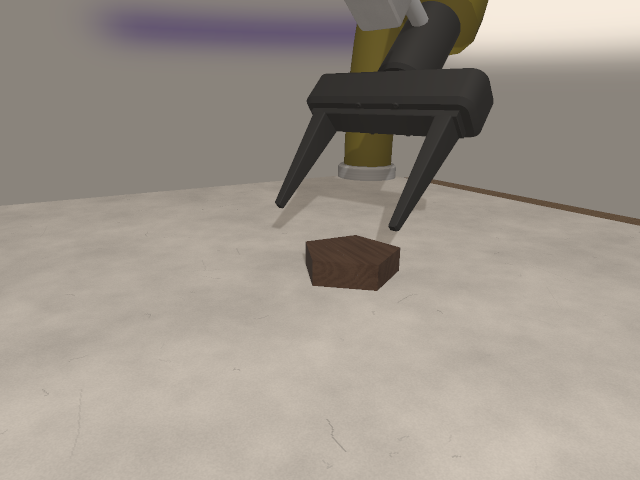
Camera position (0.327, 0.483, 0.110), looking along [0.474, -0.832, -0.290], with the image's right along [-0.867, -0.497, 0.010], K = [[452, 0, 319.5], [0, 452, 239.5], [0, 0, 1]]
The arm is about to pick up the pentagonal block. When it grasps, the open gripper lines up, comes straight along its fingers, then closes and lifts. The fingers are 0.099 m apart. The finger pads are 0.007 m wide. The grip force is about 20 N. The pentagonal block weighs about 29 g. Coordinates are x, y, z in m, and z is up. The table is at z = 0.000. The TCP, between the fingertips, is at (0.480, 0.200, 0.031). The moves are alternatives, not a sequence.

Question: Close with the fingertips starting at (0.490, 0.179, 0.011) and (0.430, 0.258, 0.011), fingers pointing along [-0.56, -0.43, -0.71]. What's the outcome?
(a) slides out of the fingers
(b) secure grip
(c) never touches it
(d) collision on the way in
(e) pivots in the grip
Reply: b

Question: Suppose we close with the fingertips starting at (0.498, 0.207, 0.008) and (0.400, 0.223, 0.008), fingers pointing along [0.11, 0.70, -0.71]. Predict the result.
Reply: It's held firmly, and lifts cleanly.

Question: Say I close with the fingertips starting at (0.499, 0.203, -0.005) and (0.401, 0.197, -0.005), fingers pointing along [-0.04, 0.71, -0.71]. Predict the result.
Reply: A finger hits the table on the way in.
